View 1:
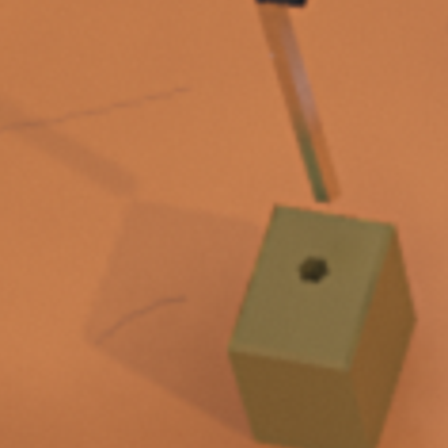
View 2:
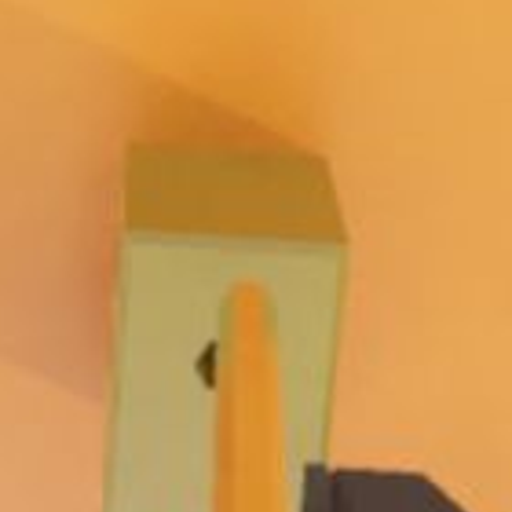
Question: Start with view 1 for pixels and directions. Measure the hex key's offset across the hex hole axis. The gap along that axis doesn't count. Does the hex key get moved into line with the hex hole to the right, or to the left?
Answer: left
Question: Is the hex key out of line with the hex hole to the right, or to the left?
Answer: right
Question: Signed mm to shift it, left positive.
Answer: 4 mm
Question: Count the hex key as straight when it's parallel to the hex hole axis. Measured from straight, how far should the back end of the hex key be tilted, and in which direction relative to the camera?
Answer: 1.6°, toward the camera
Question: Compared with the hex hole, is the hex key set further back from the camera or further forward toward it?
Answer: Further back
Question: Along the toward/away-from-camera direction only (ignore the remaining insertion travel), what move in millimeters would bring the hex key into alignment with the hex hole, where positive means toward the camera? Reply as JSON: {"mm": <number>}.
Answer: {"mm": 7}
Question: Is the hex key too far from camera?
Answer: Yes
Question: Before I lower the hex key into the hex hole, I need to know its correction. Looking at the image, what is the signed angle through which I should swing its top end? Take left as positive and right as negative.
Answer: -1.7°
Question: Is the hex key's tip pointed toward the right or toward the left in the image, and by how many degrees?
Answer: Toward the right, 1.7°
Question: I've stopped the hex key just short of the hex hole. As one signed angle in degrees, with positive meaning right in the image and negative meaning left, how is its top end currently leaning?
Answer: -1.7°
